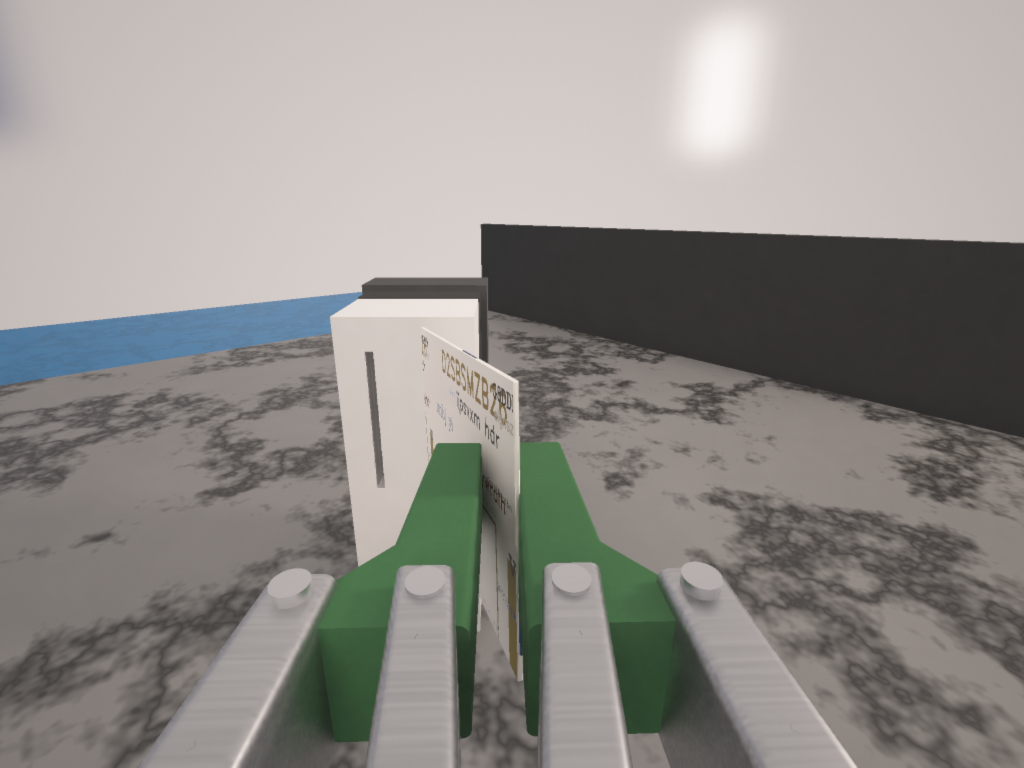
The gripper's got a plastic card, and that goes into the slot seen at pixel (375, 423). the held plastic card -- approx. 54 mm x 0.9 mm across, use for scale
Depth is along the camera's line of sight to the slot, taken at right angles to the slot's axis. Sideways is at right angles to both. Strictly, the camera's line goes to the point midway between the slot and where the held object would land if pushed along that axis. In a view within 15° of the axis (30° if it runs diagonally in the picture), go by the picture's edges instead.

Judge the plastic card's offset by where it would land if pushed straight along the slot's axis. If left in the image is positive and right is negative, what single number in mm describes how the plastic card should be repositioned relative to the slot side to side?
+14 mm
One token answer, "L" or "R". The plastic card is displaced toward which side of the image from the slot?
R
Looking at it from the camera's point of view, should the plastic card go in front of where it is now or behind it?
behind
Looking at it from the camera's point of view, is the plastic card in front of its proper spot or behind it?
front
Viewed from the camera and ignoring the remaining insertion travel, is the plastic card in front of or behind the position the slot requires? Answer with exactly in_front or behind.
in_front
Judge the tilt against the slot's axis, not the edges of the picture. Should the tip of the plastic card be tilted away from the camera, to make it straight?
No
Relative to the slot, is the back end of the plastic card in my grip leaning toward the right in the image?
Yes
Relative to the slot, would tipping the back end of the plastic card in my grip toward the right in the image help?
No
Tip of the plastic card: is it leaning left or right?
Left.
